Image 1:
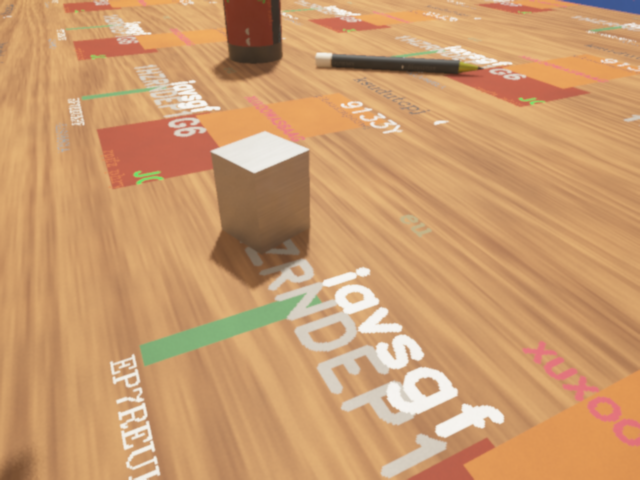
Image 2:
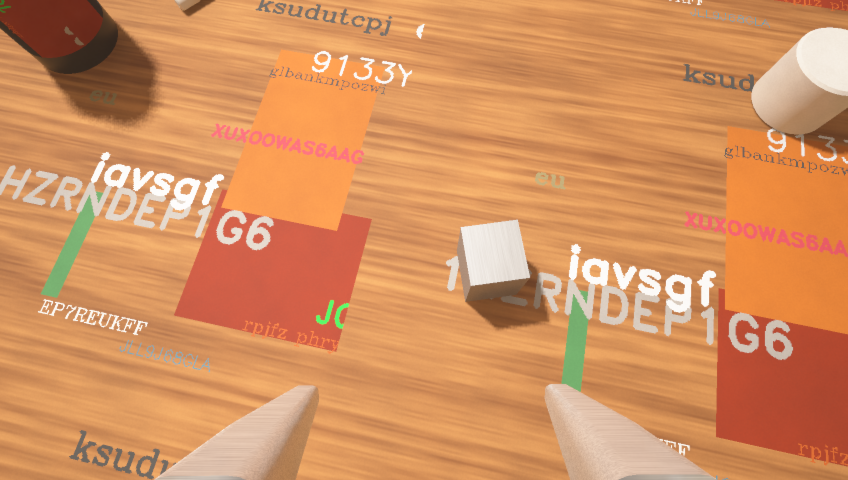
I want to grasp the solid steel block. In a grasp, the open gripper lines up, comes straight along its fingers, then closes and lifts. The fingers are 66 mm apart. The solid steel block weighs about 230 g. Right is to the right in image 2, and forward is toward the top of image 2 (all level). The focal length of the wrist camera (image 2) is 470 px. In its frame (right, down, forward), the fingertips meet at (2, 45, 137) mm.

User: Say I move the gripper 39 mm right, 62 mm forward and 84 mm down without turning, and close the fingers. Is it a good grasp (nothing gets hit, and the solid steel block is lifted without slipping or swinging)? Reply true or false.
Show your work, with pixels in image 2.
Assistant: Open fingertips: (441, 265) and (573, 263)
Their height above the table: 17 mm
Way in: clear.
The fingers overlap it by 25 mm from their tips.
Width at the pads: 28 mm
Once gripped, the pads press on it head-on.
Weight: about 230 g
Center of mass: (490, 263)
The pads can hold that.
Answer: true
